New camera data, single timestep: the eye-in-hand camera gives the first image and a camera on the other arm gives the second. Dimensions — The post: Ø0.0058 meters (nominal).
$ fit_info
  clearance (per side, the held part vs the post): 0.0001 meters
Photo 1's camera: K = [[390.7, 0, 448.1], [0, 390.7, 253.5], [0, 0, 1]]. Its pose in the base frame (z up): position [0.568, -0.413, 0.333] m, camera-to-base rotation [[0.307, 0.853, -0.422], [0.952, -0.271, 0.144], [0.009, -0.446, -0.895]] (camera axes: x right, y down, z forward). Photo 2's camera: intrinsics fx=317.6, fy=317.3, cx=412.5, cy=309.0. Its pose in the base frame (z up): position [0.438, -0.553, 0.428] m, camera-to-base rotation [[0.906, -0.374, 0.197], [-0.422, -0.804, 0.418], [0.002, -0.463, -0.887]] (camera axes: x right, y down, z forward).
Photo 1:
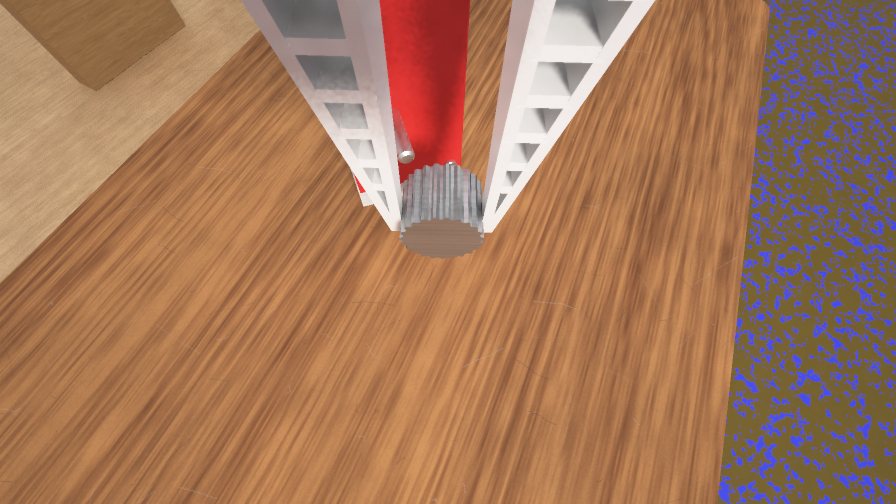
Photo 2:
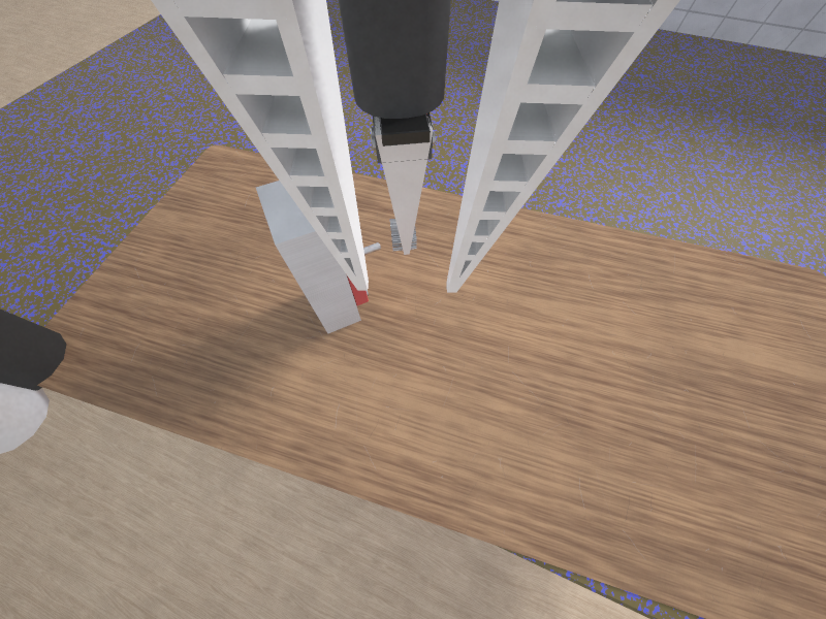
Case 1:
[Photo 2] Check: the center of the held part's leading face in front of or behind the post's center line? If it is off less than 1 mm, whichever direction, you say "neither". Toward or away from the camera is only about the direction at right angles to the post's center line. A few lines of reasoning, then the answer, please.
Photo 2: leading end at (391, 235), post at (379, 245)
Photo 1: leading end at (442, 189), post at (407, 159)
Let g be the gap along the axis, d the offset away from photo 2's camera, and s the offset downward in photo 2
s ≈ -4.7 mm
In photo 2 it looks 11.6 mm out along the axis: 0.98 g - 0.17 d = 11.6
In photo 1 it looks 12.5 mm out along the axis: 0.77 g + 0.55 d + 0.33 s = 12.5
Solving: g = 13.1 mm, d = 7.2 mm
Answer: behind
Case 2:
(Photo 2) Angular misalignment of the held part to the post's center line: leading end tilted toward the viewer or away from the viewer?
away
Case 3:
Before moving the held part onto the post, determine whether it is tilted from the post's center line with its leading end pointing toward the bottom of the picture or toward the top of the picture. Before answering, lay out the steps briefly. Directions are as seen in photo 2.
Leading end at (391, 235)
10 mm back along its center line: (403, 234)
If it were straight, that would be at (402, 231)
The difference has a component of 3.0 px toward the bottom of the picture
At about 1.27 px/mm, that's 3.0 / 1.27 = 2.4 mm
Its back end leans asin(2.4 / 10) = 14° that way, so its leading end points toward the top of the picture
Answer: up
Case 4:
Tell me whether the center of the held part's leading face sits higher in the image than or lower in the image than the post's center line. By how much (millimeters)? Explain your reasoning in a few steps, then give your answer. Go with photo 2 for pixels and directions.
Leading end at (391, 235), post at (379, 245)
Gap along the axis ≈ 13.1 mm
Pushed straight on, it lands at (376, 240)
Its miss has a component of 6.0 px toward the top of the picture
Scale that way ≈ 1.3 px/mm
Offset = 6.0 / 1.3 = 4.6 mm
Answer: higher, 4.6 mm
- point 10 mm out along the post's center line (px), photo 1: (415, 182)
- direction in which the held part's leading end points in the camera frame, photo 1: [0.01, -0.89, 0.46]
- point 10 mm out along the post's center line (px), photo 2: (391, 241)
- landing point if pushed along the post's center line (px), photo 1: (431, 159)
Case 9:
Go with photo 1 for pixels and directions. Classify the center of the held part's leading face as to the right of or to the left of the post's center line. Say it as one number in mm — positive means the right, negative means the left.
7.6
